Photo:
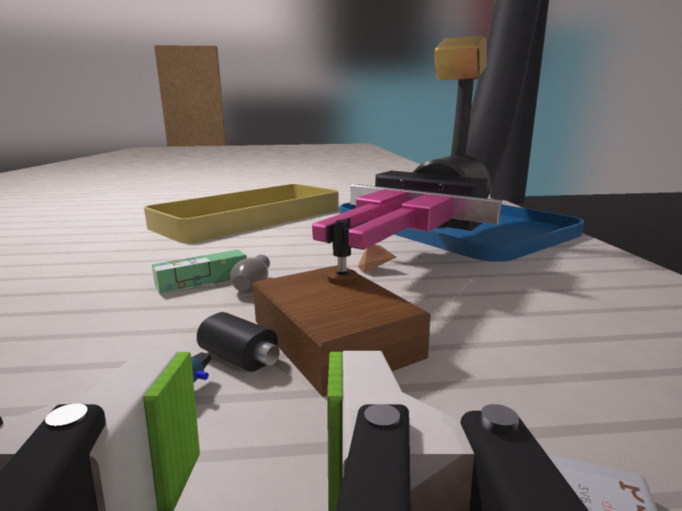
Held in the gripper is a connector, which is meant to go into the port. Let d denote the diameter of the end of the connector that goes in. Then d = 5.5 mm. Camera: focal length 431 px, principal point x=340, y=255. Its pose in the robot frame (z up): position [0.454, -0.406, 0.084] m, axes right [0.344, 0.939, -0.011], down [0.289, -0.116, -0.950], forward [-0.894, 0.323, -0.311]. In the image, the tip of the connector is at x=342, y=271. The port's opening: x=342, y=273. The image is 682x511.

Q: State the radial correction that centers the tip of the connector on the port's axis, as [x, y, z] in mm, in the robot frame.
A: [0.0, 0.0, 0.0]
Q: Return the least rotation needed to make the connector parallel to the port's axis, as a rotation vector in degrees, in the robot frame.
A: [0, 0, 0]
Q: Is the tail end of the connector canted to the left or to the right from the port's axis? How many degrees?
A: 0 degrees
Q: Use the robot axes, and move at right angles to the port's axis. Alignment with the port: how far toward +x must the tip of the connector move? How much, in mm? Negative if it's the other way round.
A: 0
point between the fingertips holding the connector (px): x=336, y=236
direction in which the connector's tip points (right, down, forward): [0.01, 0.95, 0.31]
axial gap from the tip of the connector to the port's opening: 1 mm
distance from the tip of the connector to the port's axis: 0 mm
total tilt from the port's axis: 0 degrees
